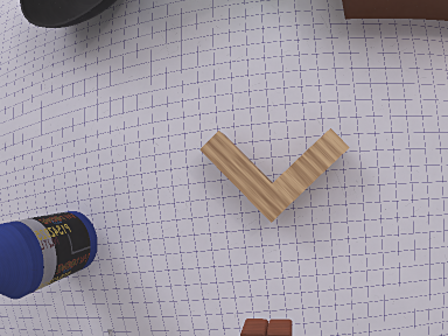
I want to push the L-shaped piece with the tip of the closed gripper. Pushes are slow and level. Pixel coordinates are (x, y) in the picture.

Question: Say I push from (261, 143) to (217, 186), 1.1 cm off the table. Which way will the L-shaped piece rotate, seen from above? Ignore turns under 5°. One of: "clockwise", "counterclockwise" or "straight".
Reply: counterclockwise
